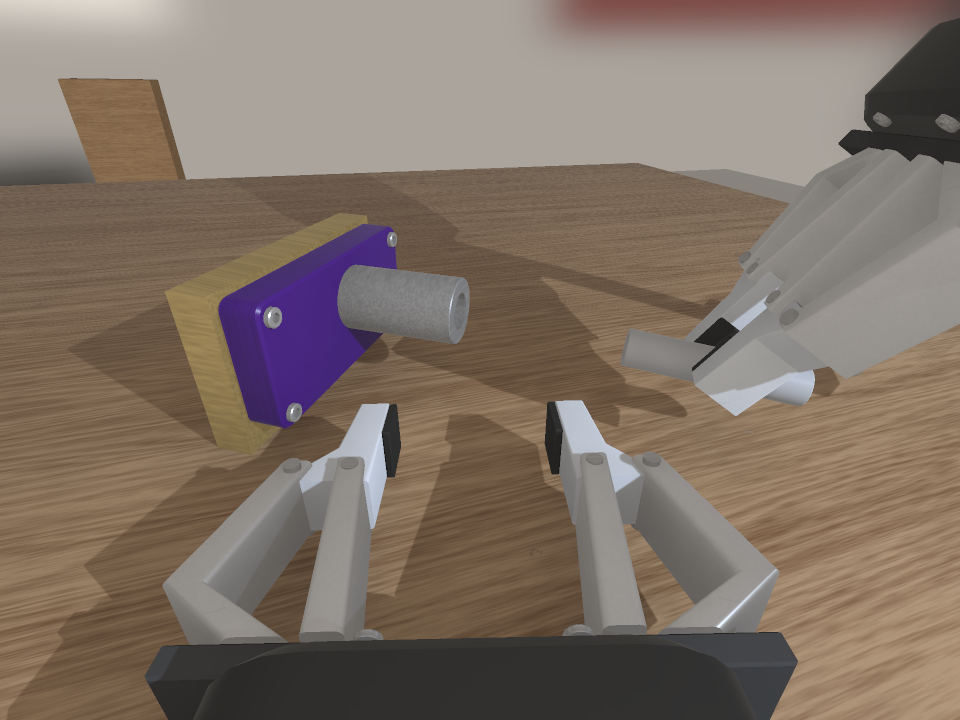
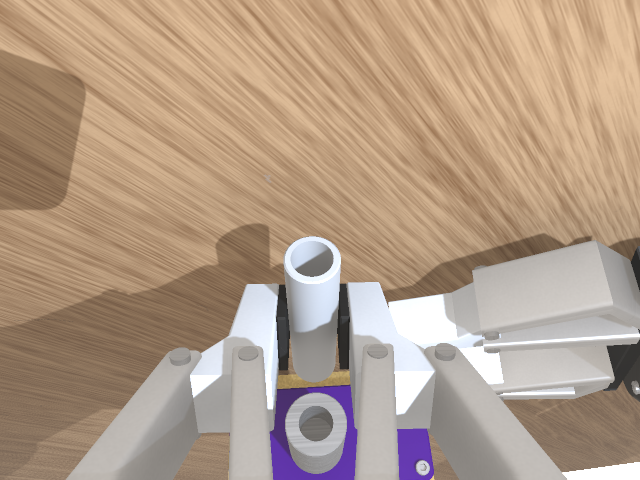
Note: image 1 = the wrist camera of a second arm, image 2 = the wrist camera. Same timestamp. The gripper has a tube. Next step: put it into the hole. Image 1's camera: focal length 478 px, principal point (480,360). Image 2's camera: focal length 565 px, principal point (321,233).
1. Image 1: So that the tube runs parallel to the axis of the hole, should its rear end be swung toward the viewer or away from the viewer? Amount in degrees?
Toward, 2.1°
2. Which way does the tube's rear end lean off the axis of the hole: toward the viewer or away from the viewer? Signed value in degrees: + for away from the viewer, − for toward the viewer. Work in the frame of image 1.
2.1
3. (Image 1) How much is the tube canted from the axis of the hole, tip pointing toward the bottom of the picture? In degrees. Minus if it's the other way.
-4.7
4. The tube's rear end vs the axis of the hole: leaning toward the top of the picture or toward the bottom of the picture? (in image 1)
Down
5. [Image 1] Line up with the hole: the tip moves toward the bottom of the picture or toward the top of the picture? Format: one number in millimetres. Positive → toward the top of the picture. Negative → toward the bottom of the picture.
5
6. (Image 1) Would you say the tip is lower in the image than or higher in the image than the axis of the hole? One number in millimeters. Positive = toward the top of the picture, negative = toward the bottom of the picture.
-5
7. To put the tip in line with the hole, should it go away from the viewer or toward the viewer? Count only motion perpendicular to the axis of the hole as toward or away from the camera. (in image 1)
Toward
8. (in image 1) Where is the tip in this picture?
(625,346)
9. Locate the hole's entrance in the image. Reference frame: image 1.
(460,311)
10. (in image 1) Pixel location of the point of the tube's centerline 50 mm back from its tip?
(773,380)
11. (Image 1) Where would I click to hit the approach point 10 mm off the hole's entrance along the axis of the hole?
(485,314)
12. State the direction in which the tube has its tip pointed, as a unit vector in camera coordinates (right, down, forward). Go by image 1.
[-0.96, -0.23, 0.18]
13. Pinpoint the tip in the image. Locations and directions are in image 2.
(314,361)
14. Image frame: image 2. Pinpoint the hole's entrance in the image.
(316,423)
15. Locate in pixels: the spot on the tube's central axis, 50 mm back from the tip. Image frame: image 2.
(312,280)
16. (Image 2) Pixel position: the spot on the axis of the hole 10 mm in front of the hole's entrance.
(315,417)
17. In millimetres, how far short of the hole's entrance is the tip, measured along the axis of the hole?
63 mm
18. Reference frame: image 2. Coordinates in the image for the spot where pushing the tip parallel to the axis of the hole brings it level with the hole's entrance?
(315,410)
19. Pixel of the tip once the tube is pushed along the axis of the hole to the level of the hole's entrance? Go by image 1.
(460,323)
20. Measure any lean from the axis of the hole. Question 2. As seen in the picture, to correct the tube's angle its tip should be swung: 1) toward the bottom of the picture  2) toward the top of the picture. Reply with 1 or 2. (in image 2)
2
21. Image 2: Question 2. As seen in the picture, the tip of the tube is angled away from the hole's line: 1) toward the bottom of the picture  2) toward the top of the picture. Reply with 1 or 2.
1
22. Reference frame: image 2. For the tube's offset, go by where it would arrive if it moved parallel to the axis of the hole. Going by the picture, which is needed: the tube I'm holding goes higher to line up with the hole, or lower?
lower
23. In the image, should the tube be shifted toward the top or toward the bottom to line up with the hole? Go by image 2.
Toward the bottom
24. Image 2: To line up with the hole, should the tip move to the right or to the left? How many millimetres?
0 mm
